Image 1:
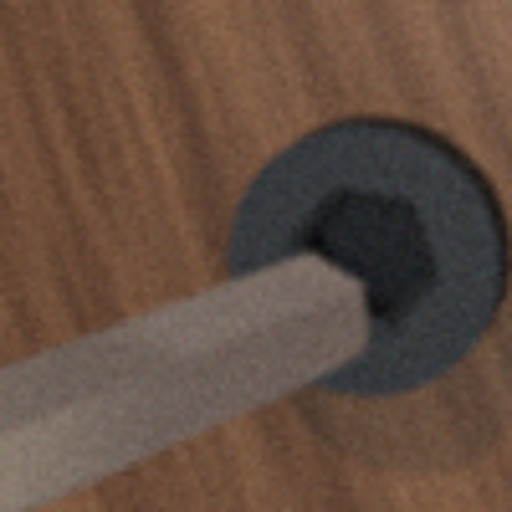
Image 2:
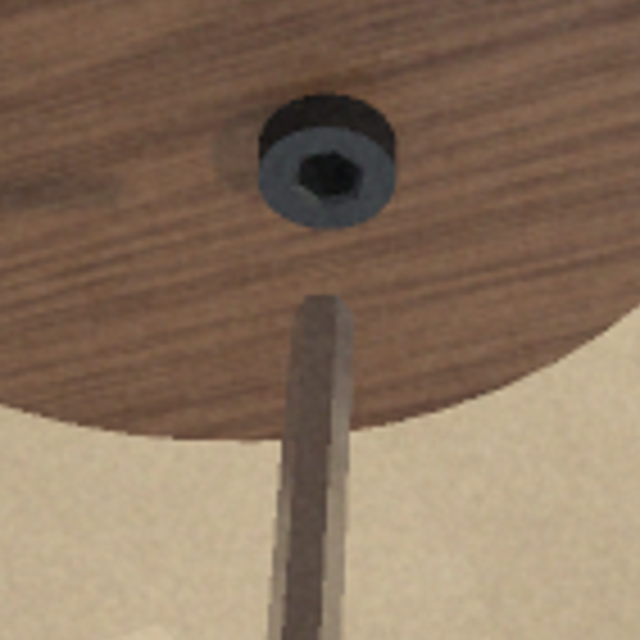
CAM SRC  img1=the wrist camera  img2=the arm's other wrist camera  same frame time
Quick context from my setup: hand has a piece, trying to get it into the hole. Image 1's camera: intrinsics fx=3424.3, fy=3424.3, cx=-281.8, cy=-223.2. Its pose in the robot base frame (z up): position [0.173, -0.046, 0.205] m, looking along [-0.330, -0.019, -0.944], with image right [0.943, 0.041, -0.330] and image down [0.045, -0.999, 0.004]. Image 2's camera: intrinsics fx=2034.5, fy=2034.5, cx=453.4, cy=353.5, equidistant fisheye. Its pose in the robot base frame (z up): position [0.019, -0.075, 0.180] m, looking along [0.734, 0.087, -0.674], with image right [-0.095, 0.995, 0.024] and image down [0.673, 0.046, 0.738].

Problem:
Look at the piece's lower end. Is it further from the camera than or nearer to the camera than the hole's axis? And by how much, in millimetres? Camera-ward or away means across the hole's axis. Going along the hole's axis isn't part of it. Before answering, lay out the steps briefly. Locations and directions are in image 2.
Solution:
Tip at (323, 314), hole at (326, 179)
Gap along the axis ≈ 17.0 mm
Pushed straight in, it lands at (327, 184)
Its miss has a component of 4.4 px further from the camera
Scale that way ≈ 7.78 px/mm
Offset = 4.4 / 7.78 = 0.6 mm
So: further, 0.6 mm

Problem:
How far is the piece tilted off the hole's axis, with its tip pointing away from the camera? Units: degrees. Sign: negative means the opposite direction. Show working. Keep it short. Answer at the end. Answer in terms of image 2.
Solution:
If it were straight, the piece would be seen about 47° from end-on
It's seen about 34° from end-on
Its back end leans 47 - 34 = 13° nearer to the camera, so its tip points further from the camera
So: +13

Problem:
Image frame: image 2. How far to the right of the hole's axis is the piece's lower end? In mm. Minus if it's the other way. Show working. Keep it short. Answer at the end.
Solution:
Tip at (323, 314), hole at (326, 179)
Gap along the axis ≈ 17.0 mm
Pushed straight in, it lands at (327, 184)
Its miss has a component of 0.5 px to the right
Scale that way ≈ 10.61 px/mm
Offset = 0.5 / 10.61 = 0.0 mm
So: 0.0

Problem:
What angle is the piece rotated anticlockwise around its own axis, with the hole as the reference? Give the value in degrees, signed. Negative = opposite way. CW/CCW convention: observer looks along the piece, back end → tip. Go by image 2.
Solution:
-17
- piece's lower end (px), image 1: (315, 314)
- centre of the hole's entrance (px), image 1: (362, 261)
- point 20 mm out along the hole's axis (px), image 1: (291, 325)
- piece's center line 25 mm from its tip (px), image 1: (67, 418)
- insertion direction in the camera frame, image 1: [0.33, 0.00, 0.94]
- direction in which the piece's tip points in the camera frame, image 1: [0.52, -0.02, 0.85]
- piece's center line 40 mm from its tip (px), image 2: (304, 625)
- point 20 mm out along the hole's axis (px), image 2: (322, 335)
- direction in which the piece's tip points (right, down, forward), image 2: [-0.02, -0.58, 0.81]
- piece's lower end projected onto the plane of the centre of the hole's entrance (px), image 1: (374, 260)

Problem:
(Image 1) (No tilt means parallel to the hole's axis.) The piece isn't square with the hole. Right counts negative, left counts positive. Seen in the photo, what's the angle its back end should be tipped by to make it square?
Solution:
-12°

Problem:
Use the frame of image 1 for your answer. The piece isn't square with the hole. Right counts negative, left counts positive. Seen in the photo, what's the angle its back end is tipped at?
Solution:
12°
